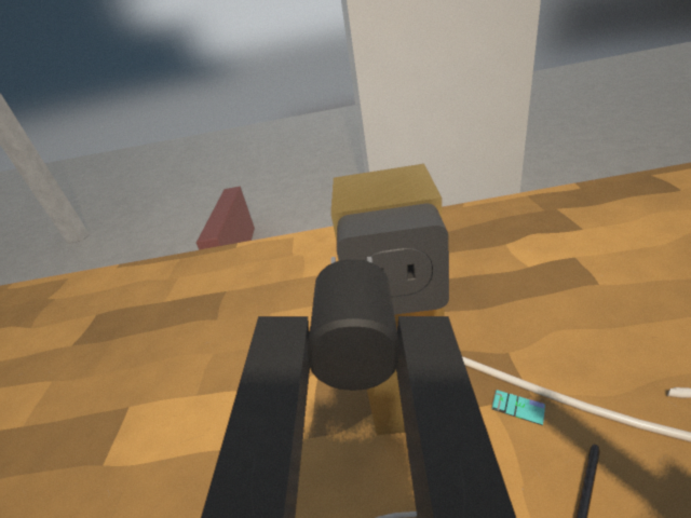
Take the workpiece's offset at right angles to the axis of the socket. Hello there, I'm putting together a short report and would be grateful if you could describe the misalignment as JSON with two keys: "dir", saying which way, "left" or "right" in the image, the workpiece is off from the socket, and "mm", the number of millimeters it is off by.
{"dir": "left", "mm": 17}

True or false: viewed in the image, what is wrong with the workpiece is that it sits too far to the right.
False

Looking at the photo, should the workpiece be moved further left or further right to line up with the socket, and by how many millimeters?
Further right, 17 mm

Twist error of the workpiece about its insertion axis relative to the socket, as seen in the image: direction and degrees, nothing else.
clockwise 9°

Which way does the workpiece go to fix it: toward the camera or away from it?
Away from the camera, 19 mm.
